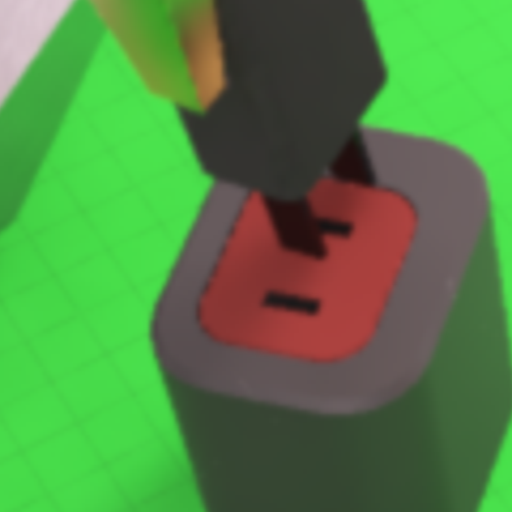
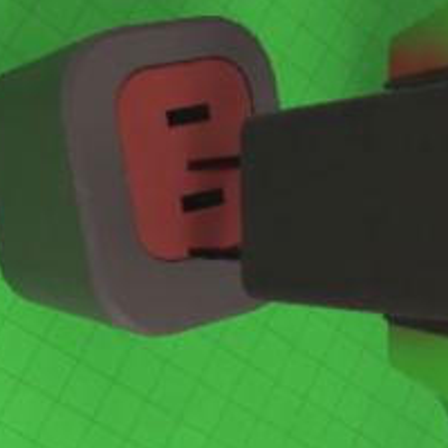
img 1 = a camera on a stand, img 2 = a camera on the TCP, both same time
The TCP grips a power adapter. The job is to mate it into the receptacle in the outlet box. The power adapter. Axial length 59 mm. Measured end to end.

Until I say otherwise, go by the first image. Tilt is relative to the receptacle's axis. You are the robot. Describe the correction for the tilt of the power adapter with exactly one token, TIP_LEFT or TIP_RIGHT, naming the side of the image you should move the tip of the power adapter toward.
TIP_LEFT

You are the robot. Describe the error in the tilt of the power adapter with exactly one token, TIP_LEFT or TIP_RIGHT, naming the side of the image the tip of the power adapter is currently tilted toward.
TIP_RIGHT

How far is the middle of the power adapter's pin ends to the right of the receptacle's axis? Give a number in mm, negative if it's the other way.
+4.1

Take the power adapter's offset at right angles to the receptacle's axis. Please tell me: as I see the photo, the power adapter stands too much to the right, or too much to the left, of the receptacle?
Too much to the right

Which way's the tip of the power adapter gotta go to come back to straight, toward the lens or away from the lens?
Away

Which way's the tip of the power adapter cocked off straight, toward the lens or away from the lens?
Toward

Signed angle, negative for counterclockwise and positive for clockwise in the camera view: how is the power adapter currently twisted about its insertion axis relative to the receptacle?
11°

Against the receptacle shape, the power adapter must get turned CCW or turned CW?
CCW

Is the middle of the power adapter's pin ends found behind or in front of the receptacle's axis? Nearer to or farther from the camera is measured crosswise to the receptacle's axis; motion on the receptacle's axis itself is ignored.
behind

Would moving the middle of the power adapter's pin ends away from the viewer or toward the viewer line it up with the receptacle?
toward
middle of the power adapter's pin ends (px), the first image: (330, 216)
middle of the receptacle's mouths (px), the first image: (308, 264)
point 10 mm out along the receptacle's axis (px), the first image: (296, 214)
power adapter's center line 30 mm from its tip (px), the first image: (271, 55)
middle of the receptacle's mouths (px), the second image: (195, 158)
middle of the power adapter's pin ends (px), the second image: (204, 209)
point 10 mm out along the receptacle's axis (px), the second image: (232, 154)
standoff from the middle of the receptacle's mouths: 0.6 mm
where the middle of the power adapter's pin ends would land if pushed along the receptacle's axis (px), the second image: (202, 209)
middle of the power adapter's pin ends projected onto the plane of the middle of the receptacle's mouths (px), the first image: (331, 218)

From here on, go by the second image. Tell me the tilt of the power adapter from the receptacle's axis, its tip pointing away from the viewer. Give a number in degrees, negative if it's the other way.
-6
